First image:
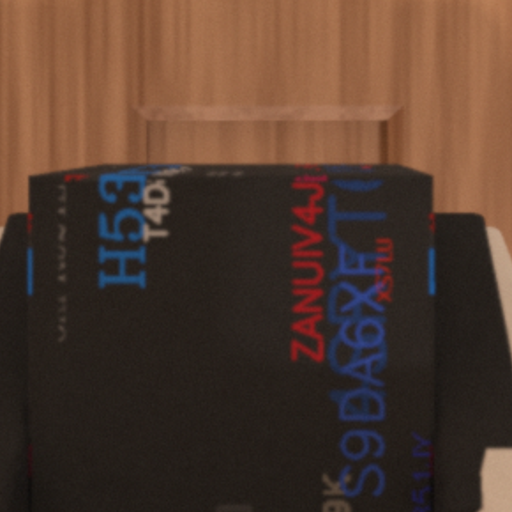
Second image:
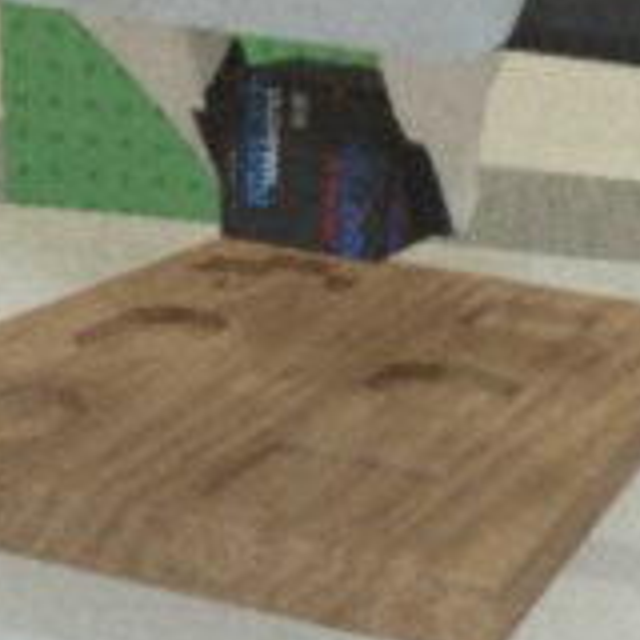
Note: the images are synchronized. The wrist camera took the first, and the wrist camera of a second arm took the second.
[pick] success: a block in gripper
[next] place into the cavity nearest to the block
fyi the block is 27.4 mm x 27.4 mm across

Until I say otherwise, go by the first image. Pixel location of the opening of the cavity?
(266,242)
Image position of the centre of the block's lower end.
(252,309)
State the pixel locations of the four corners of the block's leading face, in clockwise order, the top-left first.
(107,163), (397,163), (397,454), (107,454)
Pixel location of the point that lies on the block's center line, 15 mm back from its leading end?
(241,345)
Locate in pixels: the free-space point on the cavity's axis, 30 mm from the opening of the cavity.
(254,275)
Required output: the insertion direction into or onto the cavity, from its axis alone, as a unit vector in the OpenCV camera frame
[0.00, 0.00, 1.00]
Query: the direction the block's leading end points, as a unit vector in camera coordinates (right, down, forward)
[0.00, 0.00, 1.00]
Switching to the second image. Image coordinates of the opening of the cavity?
(322,476)
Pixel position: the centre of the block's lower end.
(333,235)
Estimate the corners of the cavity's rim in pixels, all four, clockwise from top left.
(188,488), (275,431), (446,465), (376,528)
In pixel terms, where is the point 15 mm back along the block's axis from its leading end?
(337,141)
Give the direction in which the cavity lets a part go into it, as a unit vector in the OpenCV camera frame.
[-0.09, 0.89, 0.44]
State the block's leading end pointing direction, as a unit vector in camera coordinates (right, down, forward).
[-0.09, 0.89, 0.44]
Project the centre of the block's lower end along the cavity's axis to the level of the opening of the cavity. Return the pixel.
(321,479)
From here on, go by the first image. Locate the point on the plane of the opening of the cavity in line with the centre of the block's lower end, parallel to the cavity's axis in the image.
(269,251)
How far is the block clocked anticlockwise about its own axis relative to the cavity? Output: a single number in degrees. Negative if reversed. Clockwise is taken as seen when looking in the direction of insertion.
0
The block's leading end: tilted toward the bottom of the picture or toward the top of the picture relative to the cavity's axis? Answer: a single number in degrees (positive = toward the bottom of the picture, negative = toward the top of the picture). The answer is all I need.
0
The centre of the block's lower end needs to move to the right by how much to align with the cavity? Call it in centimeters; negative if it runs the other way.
0.0
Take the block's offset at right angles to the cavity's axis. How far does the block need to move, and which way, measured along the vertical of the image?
1 mm toward the top
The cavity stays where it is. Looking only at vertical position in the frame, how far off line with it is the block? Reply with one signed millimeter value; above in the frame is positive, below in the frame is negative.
-1 mm
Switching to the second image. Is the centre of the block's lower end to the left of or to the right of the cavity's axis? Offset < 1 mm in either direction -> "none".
none
